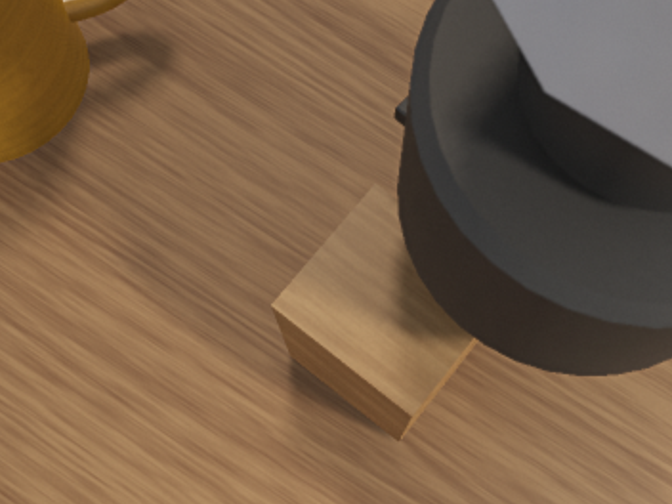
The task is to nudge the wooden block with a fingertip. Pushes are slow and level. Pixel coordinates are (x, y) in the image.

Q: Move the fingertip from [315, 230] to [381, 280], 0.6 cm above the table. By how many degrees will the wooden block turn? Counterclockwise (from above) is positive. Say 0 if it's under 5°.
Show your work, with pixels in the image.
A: In the image, it goes mostly right.
The center of mass is at [388, 325]. Projected to the push's height, it's at [385, 344].
The push's line passes above the center of mass.
Pushing right, above the center of mass, turns it clockwise.
Answer: -22
